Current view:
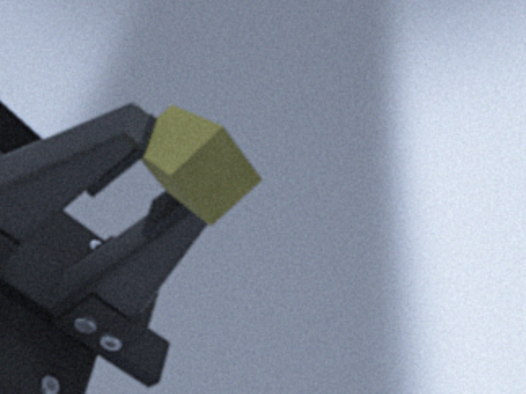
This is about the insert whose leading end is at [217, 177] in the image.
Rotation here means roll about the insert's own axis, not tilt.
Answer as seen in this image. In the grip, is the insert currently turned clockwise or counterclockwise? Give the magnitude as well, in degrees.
Clockwise, 11.2°
